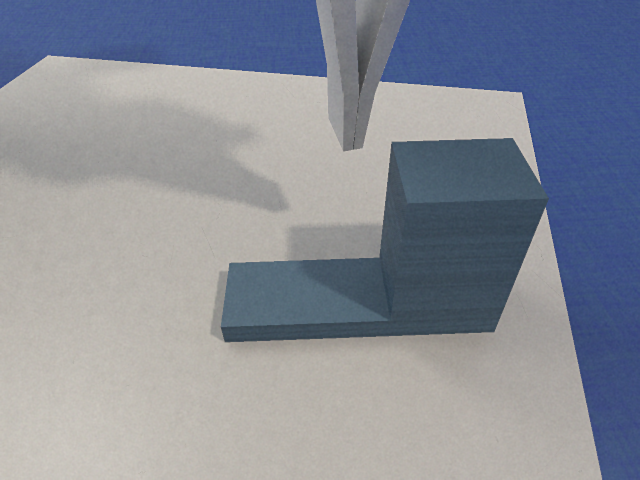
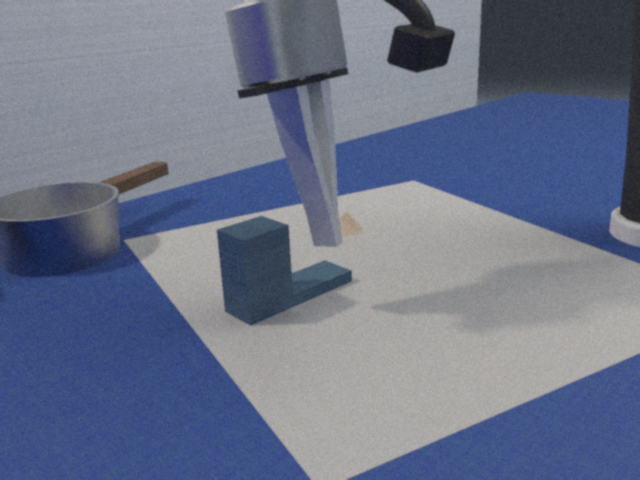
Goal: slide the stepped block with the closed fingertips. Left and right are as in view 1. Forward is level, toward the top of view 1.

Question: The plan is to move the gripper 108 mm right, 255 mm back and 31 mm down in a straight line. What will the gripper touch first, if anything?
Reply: The stepped block
